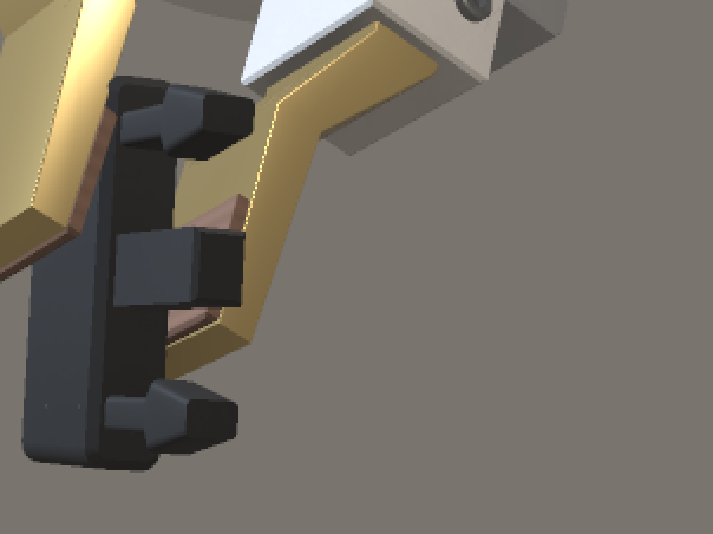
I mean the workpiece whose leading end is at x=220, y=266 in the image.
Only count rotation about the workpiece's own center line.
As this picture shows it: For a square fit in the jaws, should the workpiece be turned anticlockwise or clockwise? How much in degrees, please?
Clockwise, 24 degrees

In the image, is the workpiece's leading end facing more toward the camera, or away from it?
Toward
